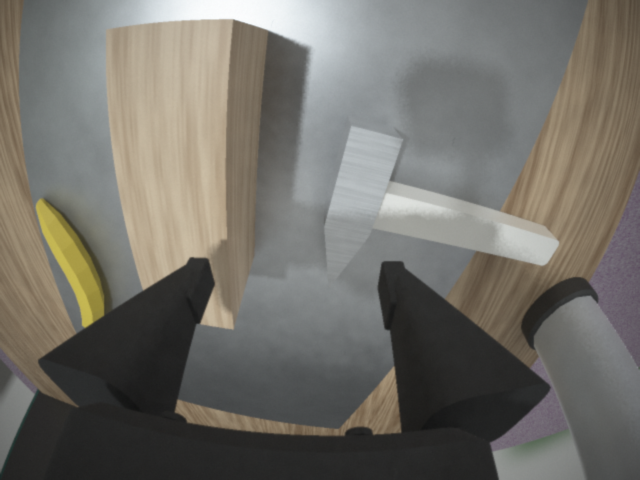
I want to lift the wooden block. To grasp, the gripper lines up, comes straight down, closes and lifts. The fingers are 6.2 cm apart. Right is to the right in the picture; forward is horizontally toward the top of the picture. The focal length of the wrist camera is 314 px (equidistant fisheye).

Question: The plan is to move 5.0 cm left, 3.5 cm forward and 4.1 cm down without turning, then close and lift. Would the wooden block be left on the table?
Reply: No

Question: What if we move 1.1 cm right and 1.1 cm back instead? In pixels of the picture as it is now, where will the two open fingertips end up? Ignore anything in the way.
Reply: (243, 293) and (402, 295)

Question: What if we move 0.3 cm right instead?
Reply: (218, 272) and (386, 275)
